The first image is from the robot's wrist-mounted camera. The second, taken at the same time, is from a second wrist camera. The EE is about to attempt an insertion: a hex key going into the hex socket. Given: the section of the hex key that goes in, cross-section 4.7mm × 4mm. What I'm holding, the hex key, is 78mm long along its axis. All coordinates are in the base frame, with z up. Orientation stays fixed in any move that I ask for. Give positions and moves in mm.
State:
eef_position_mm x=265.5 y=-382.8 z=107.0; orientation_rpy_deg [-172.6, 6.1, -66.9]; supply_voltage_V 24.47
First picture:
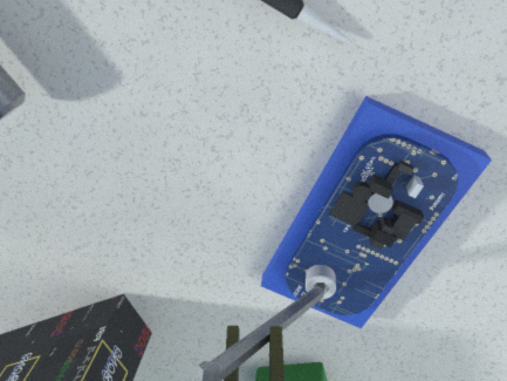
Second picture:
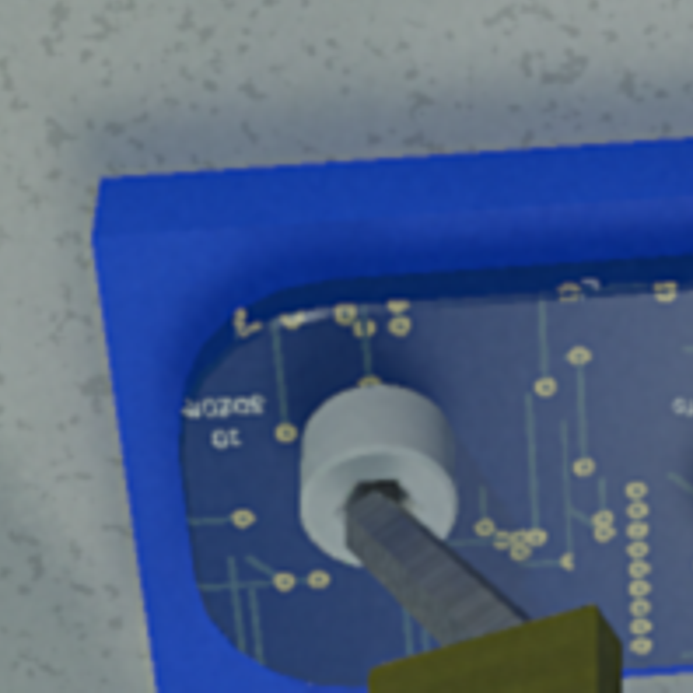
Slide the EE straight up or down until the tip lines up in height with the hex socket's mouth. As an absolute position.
x=265.5 y=-382.8 z=104.9
